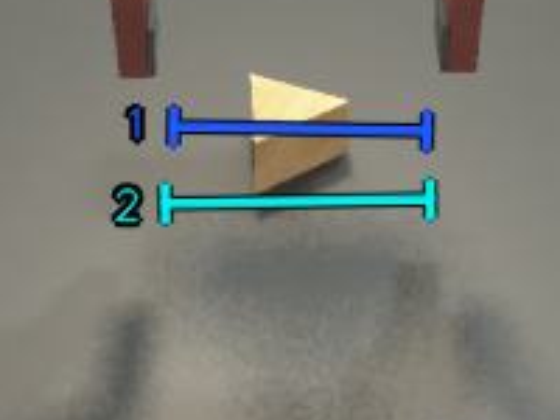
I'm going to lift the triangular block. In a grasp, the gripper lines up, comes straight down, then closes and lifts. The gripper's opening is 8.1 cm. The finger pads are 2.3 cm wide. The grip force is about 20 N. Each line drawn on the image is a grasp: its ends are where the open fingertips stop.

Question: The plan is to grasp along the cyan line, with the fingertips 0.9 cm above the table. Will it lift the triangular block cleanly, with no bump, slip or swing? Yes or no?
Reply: No
